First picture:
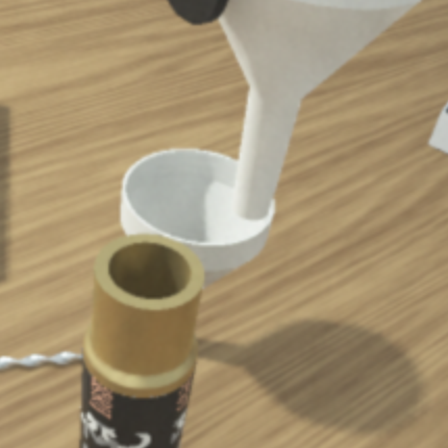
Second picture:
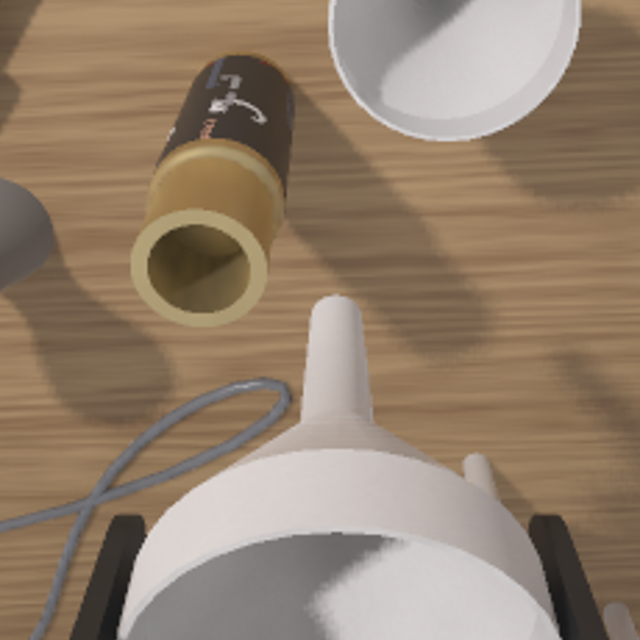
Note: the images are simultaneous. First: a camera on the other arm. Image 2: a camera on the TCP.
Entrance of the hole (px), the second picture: (198, 270)
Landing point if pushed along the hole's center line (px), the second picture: (335, 283)
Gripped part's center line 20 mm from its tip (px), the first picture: (266, 133)
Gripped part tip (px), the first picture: (250, 208)
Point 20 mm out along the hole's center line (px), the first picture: (158, 198)
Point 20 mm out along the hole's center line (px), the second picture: (182, 334)
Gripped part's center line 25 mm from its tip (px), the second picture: (336, 413)
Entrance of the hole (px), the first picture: (150, 269)
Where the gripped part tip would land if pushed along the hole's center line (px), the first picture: (242, 244)
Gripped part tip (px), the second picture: (336, 316)
